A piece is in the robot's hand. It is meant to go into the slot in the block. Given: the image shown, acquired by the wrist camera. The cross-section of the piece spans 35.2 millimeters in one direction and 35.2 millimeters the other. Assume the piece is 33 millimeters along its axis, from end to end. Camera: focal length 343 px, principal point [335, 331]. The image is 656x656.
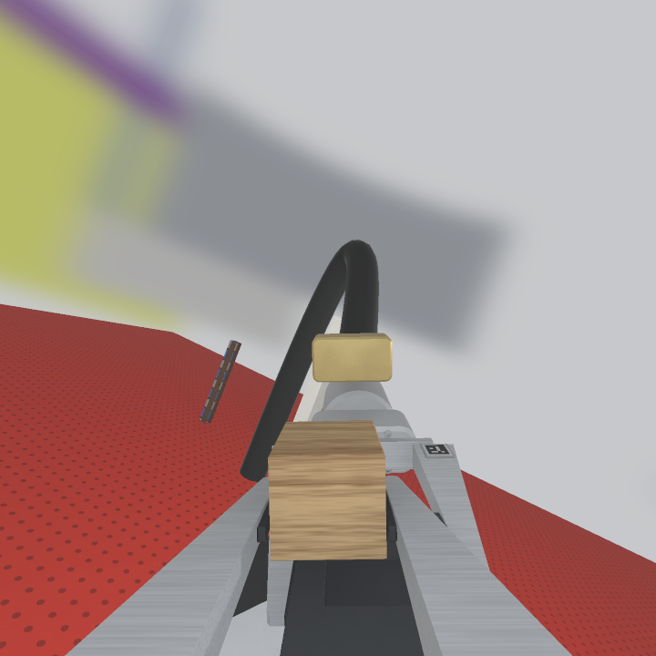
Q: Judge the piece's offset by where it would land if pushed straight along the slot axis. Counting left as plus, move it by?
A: -18 mm
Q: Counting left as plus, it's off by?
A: 18 mm
